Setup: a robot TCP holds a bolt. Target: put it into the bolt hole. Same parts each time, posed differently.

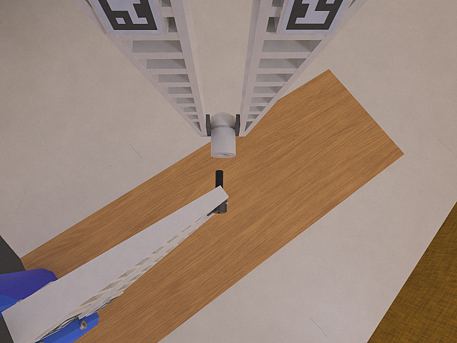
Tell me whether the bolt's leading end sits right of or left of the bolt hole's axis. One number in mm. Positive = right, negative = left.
-2.4

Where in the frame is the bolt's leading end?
(219,171)

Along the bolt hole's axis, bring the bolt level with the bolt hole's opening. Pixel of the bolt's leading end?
(219,156)

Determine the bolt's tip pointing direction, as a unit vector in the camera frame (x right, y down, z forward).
[0.00, -0.95, 0.30]

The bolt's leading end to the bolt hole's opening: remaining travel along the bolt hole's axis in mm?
9.1 mm

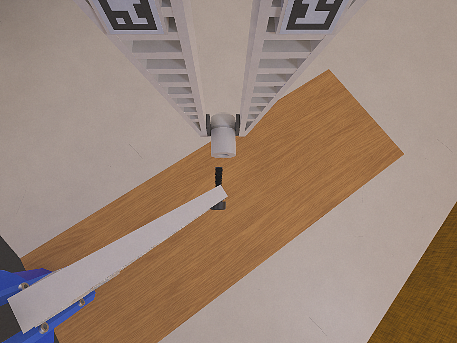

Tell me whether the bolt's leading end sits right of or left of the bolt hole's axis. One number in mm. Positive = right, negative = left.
-2.7

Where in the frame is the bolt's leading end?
(219,167)

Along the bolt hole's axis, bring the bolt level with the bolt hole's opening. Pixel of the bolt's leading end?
(218,156)

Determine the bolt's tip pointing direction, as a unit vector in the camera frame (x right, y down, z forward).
[0.03, -0.99, 0.12]

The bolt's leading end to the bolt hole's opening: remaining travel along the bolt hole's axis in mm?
7.1 mm

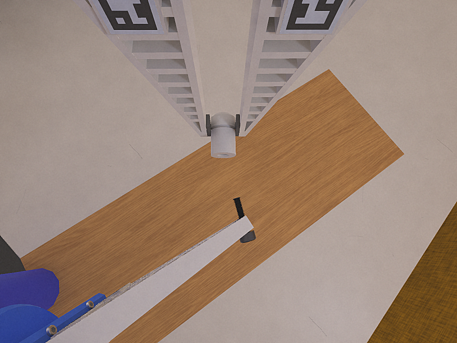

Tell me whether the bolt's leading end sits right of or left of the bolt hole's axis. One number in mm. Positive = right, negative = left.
7.5

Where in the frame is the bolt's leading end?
(236,198)

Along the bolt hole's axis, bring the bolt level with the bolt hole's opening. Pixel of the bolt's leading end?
(235,155)

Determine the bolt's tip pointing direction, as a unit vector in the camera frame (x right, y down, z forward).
[-0.27, -0.95, 0.17]

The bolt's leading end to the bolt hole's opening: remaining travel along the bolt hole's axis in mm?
25.9 mm

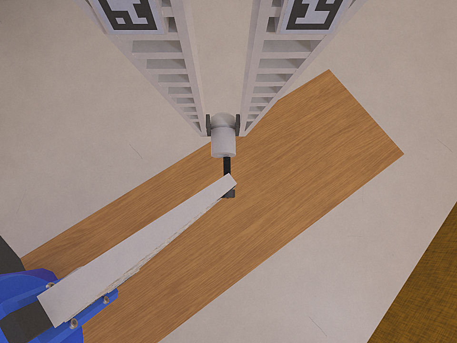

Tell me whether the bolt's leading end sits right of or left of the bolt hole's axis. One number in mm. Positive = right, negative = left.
2.2

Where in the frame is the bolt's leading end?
(226,157)

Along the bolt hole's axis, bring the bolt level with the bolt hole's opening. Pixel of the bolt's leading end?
(226,157)

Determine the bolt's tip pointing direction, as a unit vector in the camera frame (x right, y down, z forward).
[-0.01, -0.98, 0.18]

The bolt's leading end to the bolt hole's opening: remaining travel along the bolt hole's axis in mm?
0.1 mm

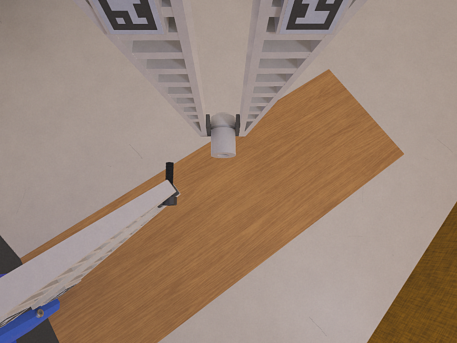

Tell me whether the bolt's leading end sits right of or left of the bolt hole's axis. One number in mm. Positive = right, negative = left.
-32.0

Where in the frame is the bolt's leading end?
(169,162)

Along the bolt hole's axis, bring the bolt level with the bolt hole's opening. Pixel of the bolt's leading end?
(170,155)

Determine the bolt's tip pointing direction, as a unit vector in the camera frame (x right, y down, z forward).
[-0.01, -0.98, 0.18]

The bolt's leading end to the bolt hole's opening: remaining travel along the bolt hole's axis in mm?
4.4 mm

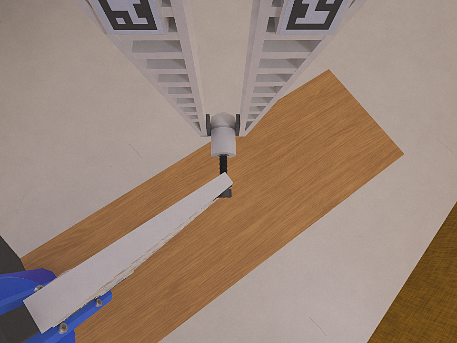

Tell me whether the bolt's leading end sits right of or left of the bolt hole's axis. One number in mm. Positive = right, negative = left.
0.0

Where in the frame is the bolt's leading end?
(223,155)

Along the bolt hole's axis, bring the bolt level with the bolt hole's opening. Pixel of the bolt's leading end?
(223,155)

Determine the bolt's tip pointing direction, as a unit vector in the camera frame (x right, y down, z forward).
[-0.01, -0.98, 0.18]

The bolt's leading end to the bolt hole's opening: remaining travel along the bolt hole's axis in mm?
0.3 mm

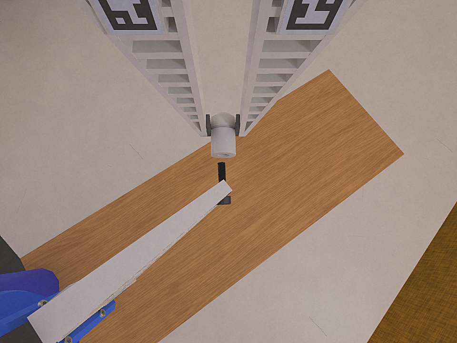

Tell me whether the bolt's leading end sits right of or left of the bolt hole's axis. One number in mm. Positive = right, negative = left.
-1.2

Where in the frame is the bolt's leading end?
(221,162)

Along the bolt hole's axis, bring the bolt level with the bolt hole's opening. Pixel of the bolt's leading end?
(221,155)

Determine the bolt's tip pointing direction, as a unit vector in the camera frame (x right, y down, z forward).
[-0.05, -0.98, 0.17]

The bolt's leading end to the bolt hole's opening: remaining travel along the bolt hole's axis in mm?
4.3 mm

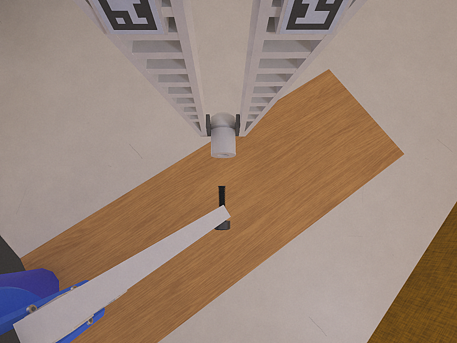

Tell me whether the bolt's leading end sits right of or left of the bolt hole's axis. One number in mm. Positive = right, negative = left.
-1.1

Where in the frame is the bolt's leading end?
(221,186)

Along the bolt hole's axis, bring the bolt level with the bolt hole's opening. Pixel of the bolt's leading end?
(221,155)

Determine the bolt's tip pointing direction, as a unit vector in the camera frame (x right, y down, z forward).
[-0.01, -0.99, 0.13]

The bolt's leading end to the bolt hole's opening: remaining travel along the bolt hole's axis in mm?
18.6 mm
